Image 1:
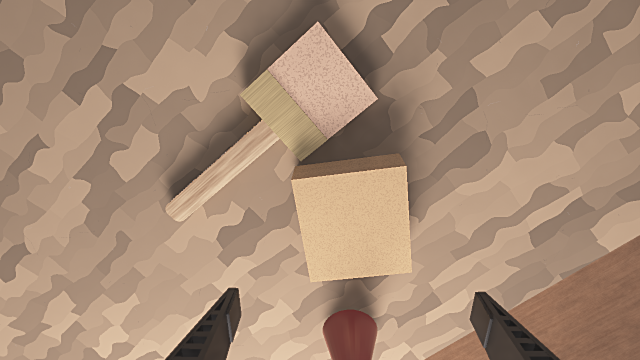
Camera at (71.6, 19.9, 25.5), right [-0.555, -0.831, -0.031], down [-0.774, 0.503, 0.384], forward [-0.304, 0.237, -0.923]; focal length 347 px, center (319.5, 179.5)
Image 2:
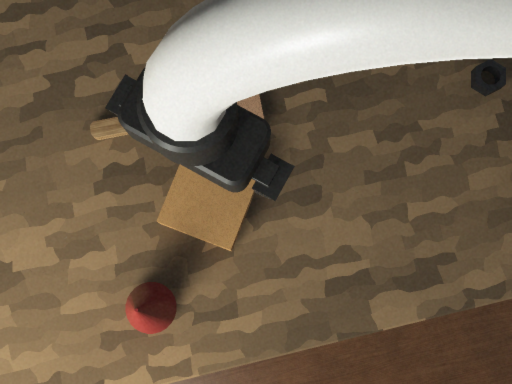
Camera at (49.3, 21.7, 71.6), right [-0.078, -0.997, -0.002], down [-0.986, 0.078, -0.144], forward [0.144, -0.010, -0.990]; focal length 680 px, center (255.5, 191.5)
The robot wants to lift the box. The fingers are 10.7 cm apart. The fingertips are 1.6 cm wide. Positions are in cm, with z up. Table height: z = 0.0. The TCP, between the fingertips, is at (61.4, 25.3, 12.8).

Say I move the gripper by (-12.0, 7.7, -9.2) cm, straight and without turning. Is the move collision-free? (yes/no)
yes

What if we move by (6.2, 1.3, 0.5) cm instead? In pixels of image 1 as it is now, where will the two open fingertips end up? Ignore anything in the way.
(116, 221) and (379, 224)

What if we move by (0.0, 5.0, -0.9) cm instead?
(170, 329) and (375, 333)
